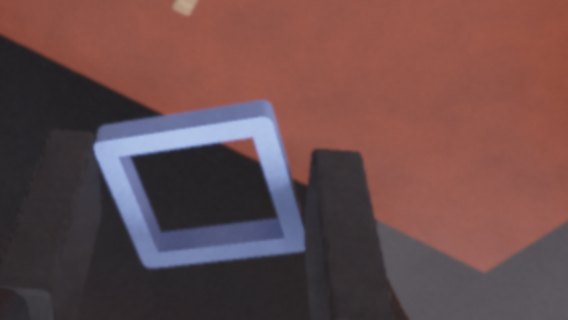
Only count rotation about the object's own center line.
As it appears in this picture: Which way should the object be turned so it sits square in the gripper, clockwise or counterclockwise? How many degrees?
Clockwise, 16°

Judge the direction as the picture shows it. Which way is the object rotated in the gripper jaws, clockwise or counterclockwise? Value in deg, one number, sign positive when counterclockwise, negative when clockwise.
16

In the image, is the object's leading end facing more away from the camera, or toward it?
Away
